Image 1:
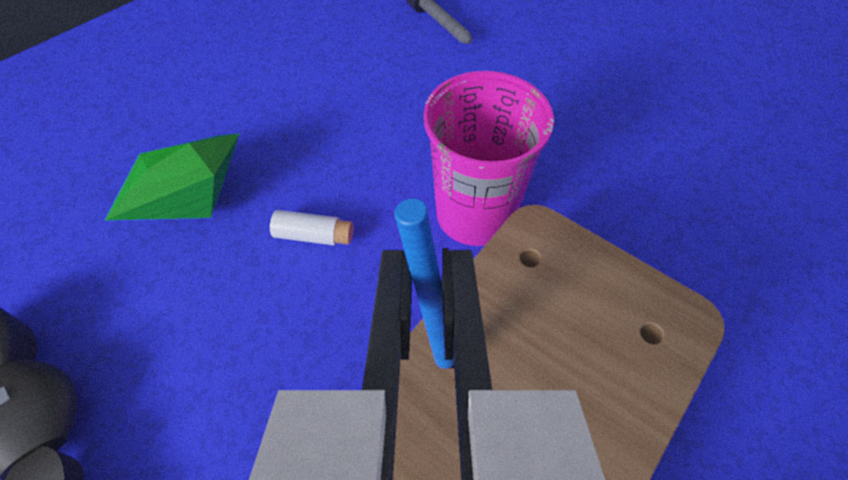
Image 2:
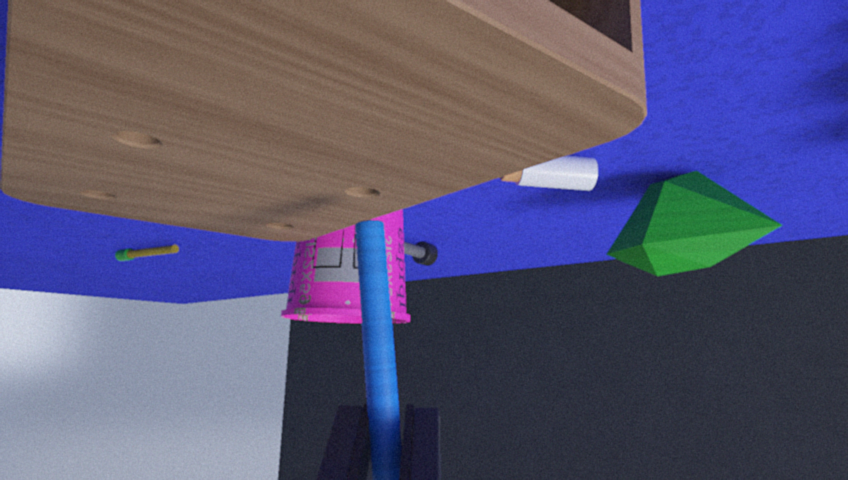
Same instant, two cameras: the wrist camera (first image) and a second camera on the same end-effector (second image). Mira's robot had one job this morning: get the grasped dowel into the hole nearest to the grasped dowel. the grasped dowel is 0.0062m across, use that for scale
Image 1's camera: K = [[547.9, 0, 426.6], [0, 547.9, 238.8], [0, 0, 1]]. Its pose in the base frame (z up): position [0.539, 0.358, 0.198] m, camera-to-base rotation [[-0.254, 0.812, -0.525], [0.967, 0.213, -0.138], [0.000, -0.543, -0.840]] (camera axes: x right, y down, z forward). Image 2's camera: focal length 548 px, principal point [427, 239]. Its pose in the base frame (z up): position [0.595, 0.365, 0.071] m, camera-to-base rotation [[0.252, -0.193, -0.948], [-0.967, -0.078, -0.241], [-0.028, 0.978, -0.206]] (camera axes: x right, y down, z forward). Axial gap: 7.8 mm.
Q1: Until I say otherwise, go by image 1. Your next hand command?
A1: Swing the grasped dowel's back end 7 degrees to the right, pivoting on its tip. Move the grasped dowel 1.9 mm to the right and 3.8 mm away from the viewer. Then slide it straight in.
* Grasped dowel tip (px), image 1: [445, 358]
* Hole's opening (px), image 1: [451, 356]
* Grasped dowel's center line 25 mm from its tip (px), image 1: [436, 320]
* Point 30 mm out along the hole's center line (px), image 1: [456, 315]
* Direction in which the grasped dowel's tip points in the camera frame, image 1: [0.12, 0.57, 0.82]
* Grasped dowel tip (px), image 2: [369, 222]
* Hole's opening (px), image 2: [362, 192]
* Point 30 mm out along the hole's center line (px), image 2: [355, 329]
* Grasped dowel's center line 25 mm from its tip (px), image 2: [378, 341]
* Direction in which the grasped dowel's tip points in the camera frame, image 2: [-0.09, -0.98, 0.17]
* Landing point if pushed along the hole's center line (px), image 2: [371, 187]
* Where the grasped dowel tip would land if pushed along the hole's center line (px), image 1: [444, 367]
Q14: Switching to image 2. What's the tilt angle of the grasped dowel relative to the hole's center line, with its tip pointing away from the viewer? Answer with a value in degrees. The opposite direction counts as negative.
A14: -1
